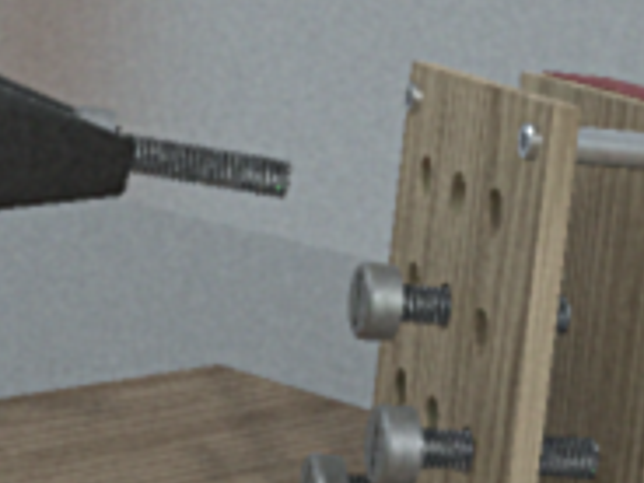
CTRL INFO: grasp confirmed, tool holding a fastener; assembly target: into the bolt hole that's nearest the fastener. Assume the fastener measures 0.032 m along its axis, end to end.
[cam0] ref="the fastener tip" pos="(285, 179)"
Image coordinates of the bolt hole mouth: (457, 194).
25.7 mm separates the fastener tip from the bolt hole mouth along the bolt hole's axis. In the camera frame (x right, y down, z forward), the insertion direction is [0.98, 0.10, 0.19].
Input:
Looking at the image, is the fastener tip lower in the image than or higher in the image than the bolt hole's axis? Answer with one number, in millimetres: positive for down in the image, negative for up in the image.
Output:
0.0
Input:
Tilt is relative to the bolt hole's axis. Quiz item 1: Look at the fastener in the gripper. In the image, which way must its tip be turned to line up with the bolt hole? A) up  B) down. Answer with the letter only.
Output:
A
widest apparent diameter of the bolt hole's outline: 48 px
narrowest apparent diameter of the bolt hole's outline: 15 px
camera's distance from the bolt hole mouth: 28.5 cm
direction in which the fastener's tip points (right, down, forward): [0.96, 0.18, 0.22]
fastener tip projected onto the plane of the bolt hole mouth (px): (454, 193)
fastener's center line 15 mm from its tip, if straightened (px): (184, 170)
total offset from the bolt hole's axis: 1.4 mm
